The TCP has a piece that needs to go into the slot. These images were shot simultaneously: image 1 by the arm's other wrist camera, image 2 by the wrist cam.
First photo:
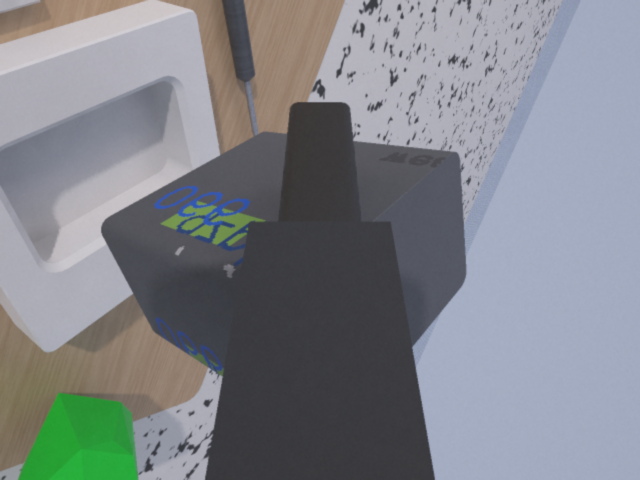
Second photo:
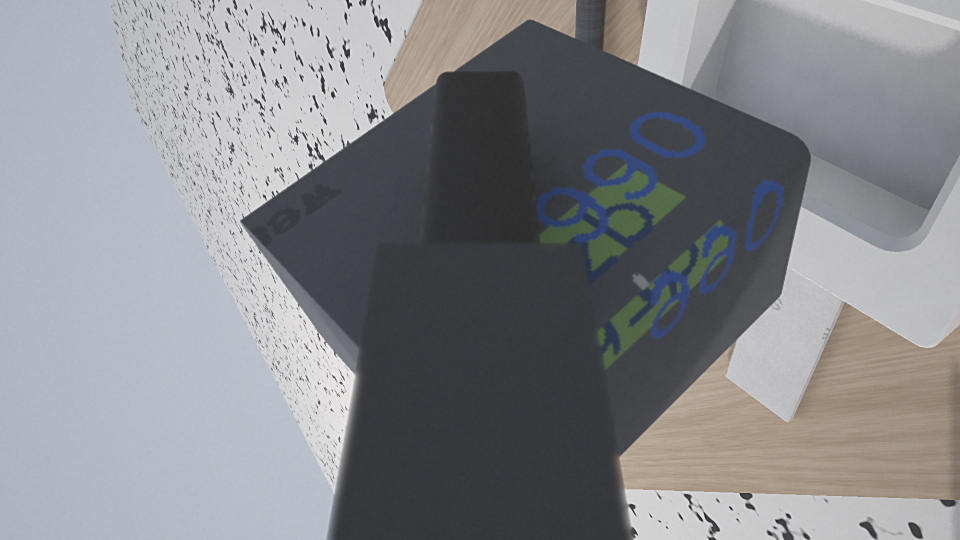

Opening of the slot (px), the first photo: (115, 172)
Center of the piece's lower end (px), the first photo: (216, 228)
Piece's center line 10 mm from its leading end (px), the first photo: (240, 236)
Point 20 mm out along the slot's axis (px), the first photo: (159, 197)
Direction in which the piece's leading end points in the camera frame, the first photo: [-0.74, -0.22, 0.63]
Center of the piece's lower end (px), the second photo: (647, 156)
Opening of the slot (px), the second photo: (799, 97)
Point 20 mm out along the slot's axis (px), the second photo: (732, 130)
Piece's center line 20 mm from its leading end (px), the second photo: (559, 230)
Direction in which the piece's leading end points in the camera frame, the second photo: [0.74, -0.61, 0.28]
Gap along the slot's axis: 40.3 mm
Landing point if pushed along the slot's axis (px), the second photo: (797, 86)
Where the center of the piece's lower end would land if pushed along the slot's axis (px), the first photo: (120, 175)
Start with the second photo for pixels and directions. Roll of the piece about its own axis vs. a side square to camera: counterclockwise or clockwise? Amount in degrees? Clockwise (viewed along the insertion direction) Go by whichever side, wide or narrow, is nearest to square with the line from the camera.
Counterclockwise, 35°
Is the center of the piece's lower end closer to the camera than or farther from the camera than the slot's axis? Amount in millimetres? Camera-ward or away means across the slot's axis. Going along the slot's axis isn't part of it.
Closer, 0.4 mm
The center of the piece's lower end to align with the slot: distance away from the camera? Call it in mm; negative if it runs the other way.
0.4
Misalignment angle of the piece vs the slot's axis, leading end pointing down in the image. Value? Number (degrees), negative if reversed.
-13
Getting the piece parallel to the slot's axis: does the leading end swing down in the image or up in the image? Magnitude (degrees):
Down, 13°
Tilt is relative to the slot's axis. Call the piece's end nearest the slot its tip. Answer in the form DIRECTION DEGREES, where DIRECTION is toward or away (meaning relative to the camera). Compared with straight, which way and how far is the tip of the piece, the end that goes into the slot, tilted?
toward 9
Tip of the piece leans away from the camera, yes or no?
No
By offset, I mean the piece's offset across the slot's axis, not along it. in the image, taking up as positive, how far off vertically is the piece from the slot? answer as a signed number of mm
+2.2 mm
